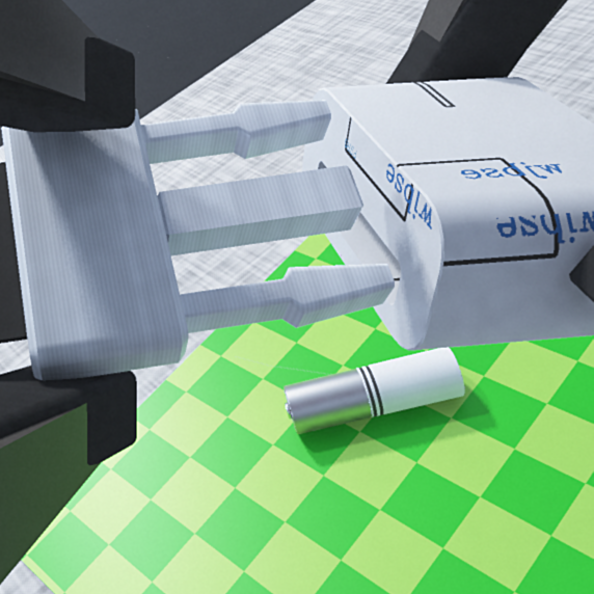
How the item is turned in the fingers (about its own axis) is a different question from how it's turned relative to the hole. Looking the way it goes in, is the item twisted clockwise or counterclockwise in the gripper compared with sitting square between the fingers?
It's twisted counterclockwise in the gripper.
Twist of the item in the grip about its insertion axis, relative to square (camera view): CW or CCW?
CCW
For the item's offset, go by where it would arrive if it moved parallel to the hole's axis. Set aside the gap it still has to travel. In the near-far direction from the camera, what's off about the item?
It's too near the camera.
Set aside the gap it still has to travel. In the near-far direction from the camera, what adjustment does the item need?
Move it farther from the camera.
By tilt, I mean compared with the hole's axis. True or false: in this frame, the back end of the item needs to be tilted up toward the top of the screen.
True
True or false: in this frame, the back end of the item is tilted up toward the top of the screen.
False
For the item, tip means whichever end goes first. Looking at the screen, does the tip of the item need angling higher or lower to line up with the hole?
Lower
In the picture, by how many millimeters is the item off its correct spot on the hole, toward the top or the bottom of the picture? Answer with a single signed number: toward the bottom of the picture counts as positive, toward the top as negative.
-4 mm
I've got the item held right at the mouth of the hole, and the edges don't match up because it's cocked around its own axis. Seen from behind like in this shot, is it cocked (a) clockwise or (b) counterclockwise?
a
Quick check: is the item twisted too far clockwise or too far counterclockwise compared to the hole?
clockwise
